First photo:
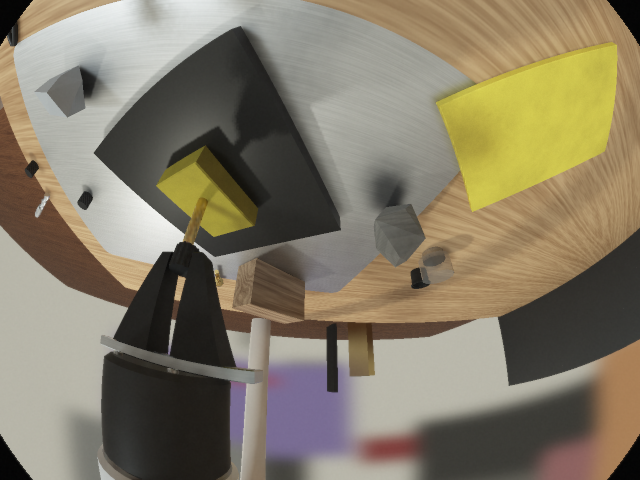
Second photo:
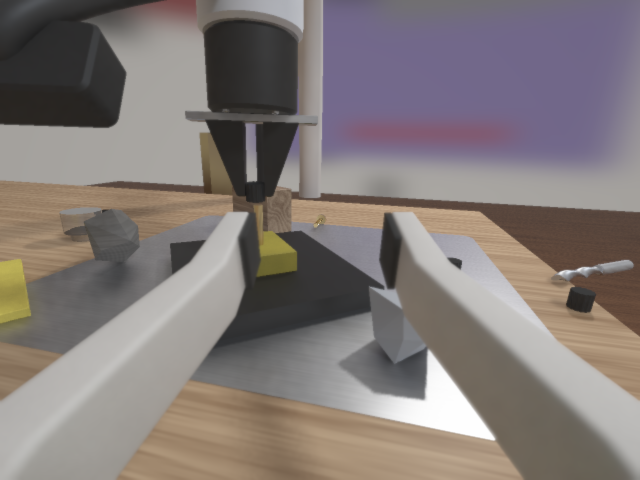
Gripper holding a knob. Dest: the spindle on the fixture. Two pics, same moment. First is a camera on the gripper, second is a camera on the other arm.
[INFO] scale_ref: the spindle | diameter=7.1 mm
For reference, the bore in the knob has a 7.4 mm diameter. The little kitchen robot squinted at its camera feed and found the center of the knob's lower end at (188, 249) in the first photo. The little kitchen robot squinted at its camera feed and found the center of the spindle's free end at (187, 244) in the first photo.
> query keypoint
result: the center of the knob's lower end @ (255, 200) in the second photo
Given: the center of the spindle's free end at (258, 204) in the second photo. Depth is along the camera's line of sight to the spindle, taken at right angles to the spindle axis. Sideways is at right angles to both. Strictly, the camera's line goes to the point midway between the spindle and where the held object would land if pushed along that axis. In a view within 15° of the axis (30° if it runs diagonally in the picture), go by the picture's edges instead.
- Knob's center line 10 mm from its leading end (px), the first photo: (183, 264)
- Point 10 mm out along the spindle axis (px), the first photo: (182, 259)
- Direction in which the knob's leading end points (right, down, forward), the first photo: [-0.01, -0.79, 0.61]
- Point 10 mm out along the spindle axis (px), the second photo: (257, 192)
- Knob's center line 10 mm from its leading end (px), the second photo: (255, 188)
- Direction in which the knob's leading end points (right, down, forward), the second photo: [-0.03, 0.93, 0.37]
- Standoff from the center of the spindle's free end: 3.3 mm
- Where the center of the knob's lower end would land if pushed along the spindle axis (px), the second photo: (256, 204)
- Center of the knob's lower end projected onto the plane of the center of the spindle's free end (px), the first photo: (190, 244)
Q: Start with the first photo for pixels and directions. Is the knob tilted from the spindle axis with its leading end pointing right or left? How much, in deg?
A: 2° right
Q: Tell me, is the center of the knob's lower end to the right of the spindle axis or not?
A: Yes
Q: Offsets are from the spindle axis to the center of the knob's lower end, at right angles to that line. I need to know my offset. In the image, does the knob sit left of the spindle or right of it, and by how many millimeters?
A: Right of it, 1.4 mm
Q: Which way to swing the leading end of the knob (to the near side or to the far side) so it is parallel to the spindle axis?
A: Near side
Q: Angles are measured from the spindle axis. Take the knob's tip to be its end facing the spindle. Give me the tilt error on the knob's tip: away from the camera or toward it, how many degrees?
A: Away from the camera, 4°
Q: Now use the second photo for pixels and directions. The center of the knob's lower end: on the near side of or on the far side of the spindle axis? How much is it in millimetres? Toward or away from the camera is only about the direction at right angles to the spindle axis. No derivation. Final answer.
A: 0.4 mm to the far side
